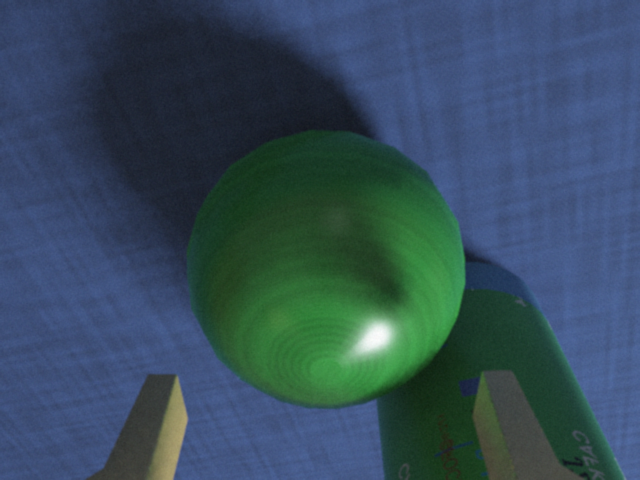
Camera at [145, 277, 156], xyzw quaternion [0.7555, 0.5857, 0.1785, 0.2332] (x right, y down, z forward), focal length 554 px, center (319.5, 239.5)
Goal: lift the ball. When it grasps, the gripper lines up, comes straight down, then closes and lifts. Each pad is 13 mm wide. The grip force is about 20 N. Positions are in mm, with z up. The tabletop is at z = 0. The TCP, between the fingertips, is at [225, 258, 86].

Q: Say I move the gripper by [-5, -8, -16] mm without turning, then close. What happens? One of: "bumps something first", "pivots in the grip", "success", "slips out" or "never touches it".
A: slips out

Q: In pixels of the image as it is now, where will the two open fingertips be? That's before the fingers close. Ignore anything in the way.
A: [152, 328] and [416, 325]

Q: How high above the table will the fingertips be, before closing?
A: 70 mm
